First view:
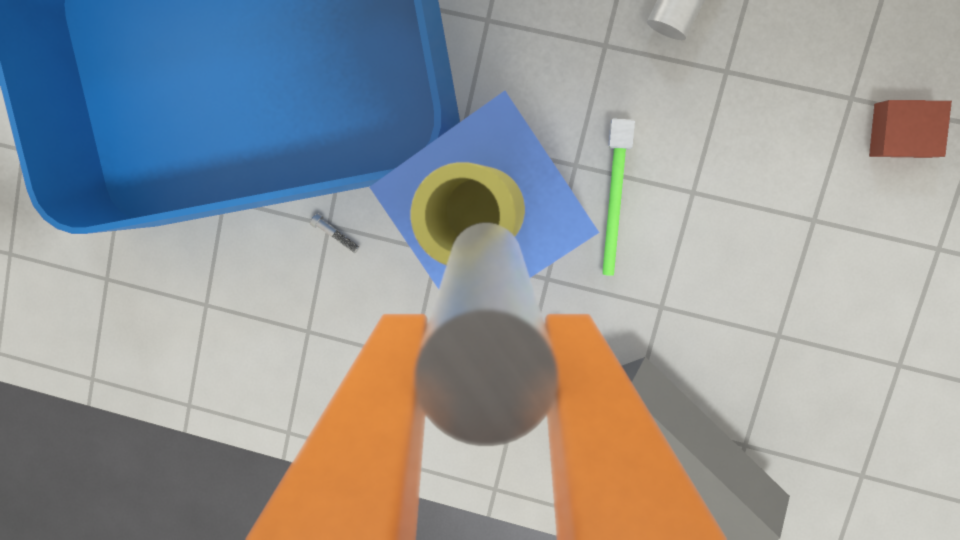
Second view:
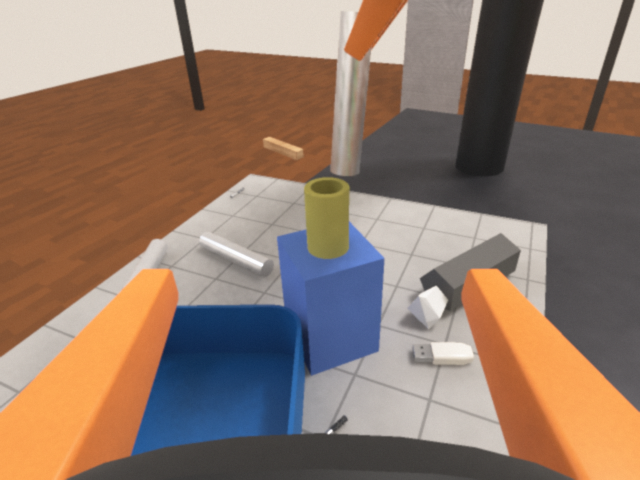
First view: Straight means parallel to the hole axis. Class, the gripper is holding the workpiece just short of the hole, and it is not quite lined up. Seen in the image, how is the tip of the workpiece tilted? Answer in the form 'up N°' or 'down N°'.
up 4°
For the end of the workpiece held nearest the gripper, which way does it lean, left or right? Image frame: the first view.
right
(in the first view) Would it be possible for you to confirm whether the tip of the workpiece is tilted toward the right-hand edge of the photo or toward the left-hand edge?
It is tilted toward the left-hand edge.
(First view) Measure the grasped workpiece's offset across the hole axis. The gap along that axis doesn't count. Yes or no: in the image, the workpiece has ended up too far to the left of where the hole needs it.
No
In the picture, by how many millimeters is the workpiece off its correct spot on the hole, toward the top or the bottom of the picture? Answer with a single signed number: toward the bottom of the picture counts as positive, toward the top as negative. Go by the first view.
+9.3 mm
